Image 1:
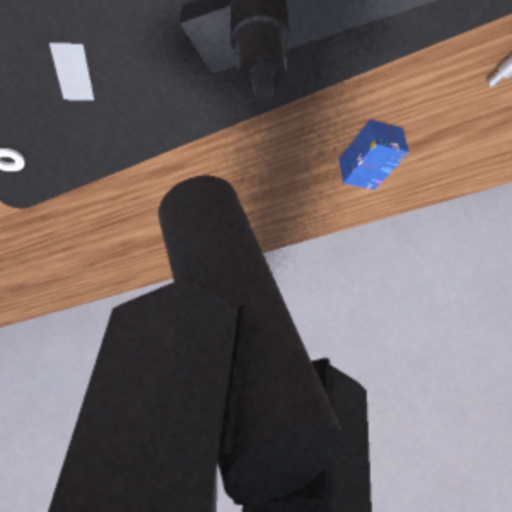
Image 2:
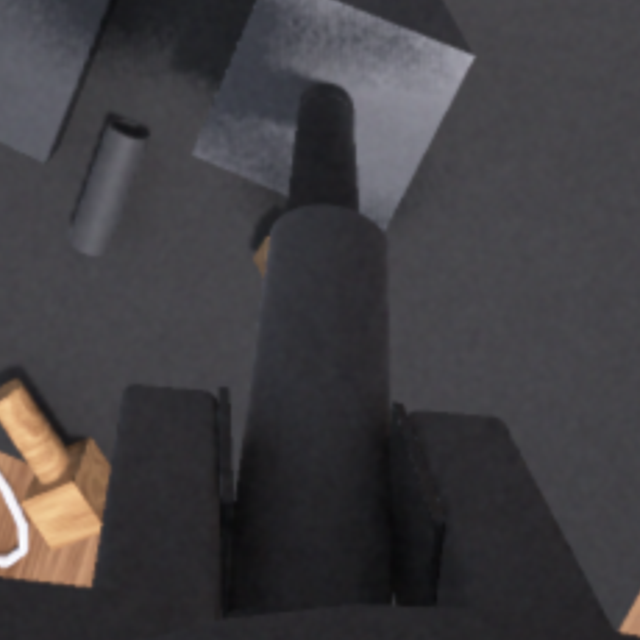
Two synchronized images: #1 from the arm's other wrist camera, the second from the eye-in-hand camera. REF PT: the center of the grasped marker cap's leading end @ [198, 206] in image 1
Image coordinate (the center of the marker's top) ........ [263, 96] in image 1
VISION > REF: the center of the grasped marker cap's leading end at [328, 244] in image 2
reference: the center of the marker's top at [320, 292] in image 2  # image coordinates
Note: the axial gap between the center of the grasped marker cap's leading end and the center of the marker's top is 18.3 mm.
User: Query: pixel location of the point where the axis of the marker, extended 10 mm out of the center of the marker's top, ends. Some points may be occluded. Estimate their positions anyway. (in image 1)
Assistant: [265, 132]
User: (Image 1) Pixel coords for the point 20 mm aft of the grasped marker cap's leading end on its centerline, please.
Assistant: [224, 284]
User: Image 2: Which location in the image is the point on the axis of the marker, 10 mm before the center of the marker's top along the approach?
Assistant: [319, 327]
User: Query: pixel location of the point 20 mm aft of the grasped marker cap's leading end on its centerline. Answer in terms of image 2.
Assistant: [320, 373]
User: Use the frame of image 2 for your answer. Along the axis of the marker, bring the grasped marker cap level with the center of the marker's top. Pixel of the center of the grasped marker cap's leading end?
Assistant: [329, 189]
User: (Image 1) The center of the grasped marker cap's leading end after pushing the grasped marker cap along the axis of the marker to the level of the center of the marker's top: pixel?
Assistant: [202, 136]
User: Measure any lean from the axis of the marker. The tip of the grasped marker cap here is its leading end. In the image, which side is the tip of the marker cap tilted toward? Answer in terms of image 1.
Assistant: Left
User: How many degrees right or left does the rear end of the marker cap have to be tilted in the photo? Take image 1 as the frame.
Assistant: 16° left.
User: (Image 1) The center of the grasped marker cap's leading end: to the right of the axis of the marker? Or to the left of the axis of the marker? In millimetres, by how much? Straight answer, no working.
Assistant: 13 mm left
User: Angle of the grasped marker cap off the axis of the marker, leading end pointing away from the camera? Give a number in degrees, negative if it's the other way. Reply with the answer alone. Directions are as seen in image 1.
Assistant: +15
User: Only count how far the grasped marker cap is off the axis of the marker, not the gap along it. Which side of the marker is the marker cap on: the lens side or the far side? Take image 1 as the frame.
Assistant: the far side
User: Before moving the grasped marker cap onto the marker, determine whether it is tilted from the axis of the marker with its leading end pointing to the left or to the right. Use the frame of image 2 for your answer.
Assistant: right
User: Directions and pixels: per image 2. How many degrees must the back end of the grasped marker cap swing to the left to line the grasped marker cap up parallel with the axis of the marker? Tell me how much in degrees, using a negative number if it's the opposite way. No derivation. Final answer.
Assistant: -2
